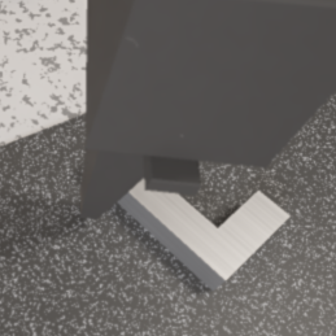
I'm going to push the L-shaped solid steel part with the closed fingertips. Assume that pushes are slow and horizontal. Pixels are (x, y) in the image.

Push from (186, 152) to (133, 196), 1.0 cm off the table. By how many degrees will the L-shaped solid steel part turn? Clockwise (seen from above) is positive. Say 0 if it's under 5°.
-25
